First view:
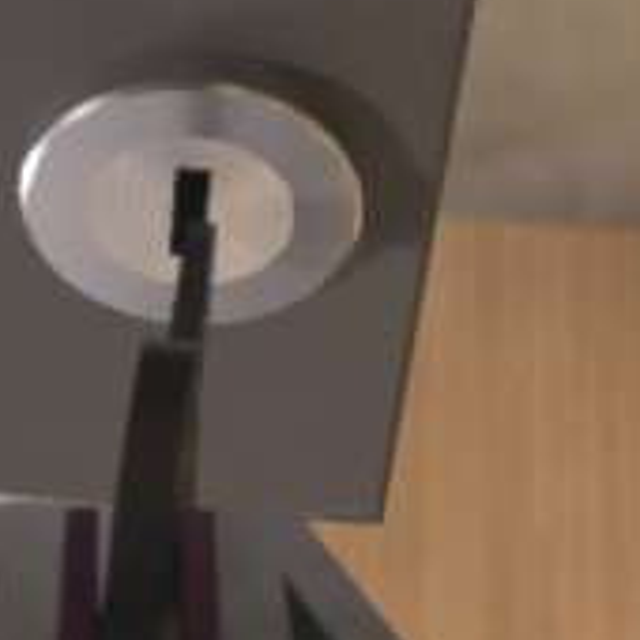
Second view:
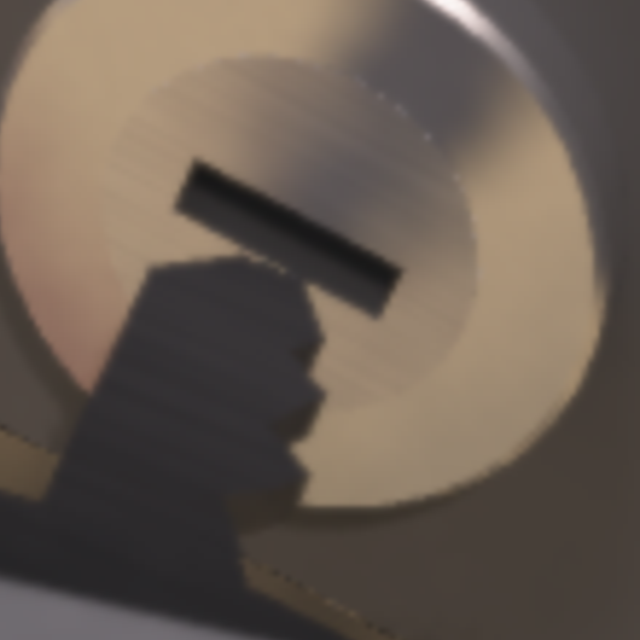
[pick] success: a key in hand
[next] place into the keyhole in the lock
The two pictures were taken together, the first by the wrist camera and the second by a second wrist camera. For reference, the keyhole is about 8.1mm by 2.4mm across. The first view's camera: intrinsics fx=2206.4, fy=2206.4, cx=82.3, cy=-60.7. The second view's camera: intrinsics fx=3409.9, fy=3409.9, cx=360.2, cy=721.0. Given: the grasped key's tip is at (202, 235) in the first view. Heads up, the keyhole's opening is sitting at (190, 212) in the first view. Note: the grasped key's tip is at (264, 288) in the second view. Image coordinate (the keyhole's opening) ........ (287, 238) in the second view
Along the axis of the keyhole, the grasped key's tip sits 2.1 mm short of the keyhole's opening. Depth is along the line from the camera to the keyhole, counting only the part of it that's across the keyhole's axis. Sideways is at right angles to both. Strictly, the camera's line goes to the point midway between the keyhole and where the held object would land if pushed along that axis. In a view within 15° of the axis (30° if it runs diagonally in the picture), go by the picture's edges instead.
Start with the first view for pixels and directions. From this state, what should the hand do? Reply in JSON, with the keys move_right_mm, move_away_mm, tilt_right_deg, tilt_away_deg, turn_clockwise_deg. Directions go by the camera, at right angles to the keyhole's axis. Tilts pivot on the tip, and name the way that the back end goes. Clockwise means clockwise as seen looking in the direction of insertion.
{"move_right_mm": -0.8, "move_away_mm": 0.1, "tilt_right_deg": 3, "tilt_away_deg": 6, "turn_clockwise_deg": 2}
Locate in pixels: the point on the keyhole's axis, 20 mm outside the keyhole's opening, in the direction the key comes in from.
(175, 459)
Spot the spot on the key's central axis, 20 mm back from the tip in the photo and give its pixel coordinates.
(170, 459)
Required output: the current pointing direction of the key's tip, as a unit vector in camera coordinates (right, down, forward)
[0.13, -0.52, 0.84]
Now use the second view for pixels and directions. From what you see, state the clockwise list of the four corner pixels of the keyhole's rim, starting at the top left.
(195, 155), (405, 268), (379, 320), (171, 209)
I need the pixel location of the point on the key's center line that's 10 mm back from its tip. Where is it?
(202, 440)
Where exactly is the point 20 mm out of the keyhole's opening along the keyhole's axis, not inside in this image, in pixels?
(79, 551)
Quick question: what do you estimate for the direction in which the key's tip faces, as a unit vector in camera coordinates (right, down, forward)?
[0.17, -0.58, 0.80]
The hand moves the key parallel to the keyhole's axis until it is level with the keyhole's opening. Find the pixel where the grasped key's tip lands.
(283, 259)
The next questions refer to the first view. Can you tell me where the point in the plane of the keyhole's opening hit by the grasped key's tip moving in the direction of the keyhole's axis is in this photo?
(203, 211)
